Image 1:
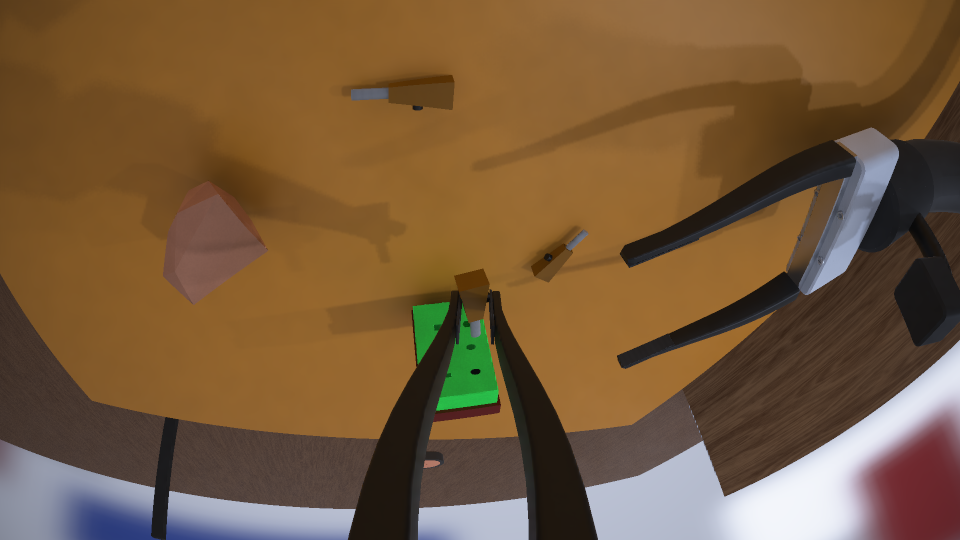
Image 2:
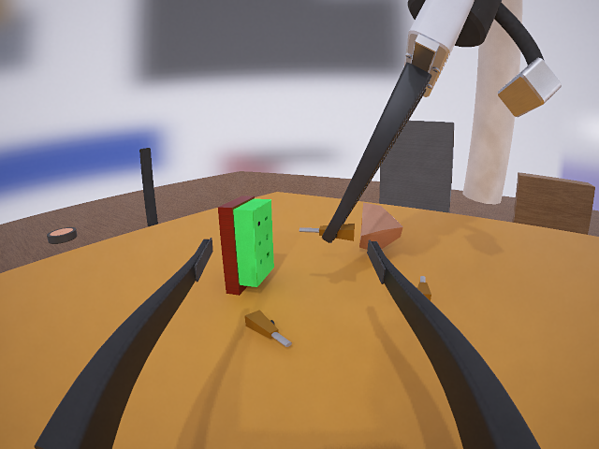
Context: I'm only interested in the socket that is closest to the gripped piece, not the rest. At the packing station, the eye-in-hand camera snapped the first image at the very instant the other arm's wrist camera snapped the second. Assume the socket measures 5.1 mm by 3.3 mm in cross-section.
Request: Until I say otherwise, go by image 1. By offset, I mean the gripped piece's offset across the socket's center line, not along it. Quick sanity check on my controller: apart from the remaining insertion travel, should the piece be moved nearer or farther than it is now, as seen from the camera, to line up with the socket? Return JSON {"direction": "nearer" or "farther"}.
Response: {"direction": "nearer"}

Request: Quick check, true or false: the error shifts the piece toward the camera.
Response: False

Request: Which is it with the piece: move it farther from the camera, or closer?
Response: Move it closer to the camera, 2.5 mm.

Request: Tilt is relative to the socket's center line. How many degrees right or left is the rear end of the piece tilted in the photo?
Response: 3.3° left.

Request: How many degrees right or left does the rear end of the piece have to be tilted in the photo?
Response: 3.3° right.

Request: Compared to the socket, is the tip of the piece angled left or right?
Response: Right.
